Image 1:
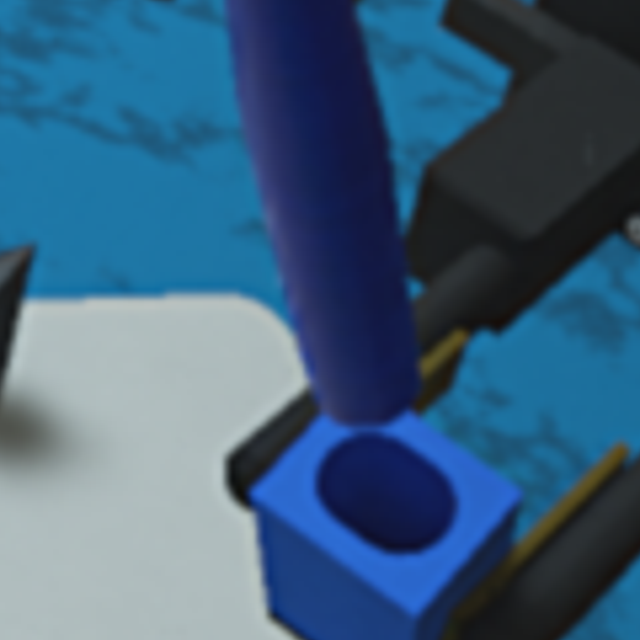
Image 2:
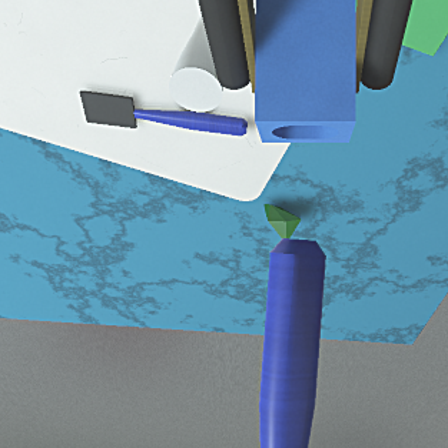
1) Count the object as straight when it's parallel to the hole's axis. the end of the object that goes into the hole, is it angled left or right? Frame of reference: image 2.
right

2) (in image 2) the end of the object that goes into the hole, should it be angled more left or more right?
left

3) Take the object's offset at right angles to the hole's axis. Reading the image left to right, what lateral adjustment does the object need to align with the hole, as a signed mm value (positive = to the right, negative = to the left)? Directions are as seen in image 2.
+2 mm

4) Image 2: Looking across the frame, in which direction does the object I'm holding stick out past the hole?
To the left.

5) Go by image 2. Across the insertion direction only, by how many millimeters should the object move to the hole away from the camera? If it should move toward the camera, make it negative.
-2 mm

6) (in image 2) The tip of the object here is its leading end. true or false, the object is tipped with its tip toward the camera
true

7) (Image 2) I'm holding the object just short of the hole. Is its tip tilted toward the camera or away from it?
Toward the camera.

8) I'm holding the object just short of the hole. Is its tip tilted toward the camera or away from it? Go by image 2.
Toward the camera.
